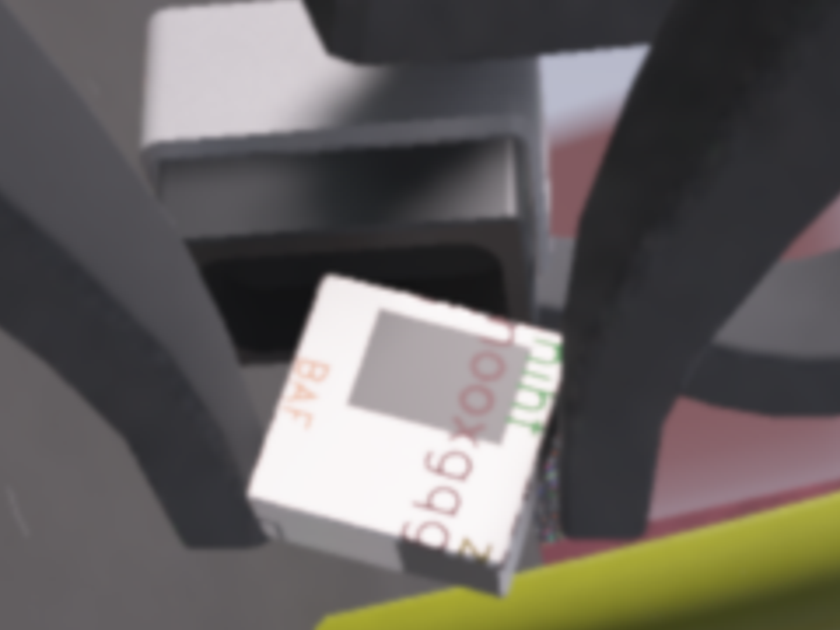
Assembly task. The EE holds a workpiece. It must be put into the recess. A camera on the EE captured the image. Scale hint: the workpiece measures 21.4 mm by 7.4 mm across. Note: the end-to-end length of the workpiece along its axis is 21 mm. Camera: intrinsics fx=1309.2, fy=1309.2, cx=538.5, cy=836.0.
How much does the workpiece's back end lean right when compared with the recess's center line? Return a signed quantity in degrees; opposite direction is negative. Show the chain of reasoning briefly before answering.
Leading end at [451, 330]
20 mm back along its center line: [380, 543]
If it were straight, that would be at [453, 546]
The difference has a component of 72.6 px left
At about 12.37 px/mm, that's 72.6 / 12.37 = 5.9 mm
Its back end leans asin(5.9 / 20) = 17° that way, so its leading end points right
Final answer: -17
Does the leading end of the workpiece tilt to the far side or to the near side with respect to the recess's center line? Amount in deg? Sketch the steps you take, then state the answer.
If it were straight, the workpiece would be seen about 54° from end-on
It's seen about 60° from end-on
Its back end leans 60 - 54 = 6° to the far side, so its leading end points to the near side
Final answer: 6 degrees to the near side
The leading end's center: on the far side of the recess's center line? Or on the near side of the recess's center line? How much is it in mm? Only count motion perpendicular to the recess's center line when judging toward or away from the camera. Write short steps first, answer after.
Leading end at [451, 330], recess at [355, 301]
Gap along the axis ≈ 8.3 mm
Pushed straight in, it lands at [450, 247]
Its miss has a component of 58.4 px to the near side
Scale that way ≈ 7.5 px/mm
Offset = 58.4 / 7.5 = 7.8 mm
Final answer: 7.8 mm to the near side
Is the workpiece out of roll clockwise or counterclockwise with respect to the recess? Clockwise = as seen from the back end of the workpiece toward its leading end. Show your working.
Across its leading end, its midline runs from [331, 299] to [573, 361]
Matched to the recess, that would run from [332, 304] to [573, 357]
So it's rolled about 4° clockwise
Final answer: clockwise
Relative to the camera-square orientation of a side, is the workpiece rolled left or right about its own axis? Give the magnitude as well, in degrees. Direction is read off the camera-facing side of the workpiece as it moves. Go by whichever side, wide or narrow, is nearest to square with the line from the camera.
14 degrees left
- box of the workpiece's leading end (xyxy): [323, 272, 574, 385]
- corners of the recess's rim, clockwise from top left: [183, 261], [498, 239], [512, 337], [229, 355]
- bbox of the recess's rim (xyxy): [183, 239, 512, 355]
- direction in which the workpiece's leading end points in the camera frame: [0.28, -0.94, 0.18]
